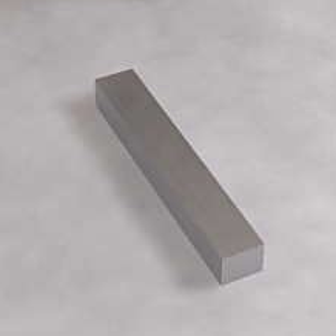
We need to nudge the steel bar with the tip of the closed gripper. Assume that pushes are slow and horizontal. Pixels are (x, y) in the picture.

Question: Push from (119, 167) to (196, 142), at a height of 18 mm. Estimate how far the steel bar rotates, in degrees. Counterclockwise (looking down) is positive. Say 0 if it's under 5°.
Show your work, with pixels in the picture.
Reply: In the picture, it goes mostly right.
The center of mass is at (173, 169). Projected to the push's height, it's at (173, 164).
The push's line passes above the center of mass.
Pushing right, above the center of mass, turns it clockwise.
Answer: -26
